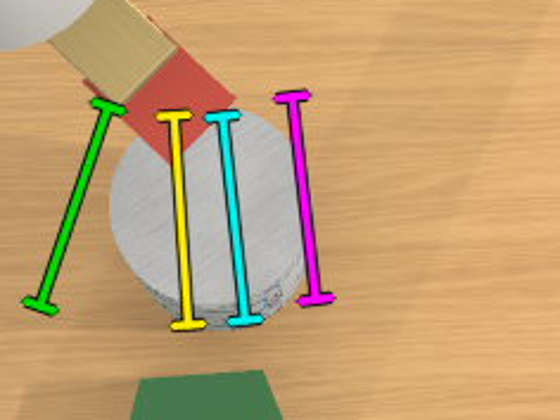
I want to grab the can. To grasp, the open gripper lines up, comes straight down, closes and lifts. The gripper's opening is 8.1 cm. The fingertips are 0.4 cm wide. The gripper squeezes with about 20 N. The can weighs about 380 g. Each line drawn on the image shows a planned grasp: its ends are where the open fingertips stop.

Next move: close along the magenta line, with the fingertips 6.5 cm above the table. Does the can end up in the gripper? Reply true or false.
false
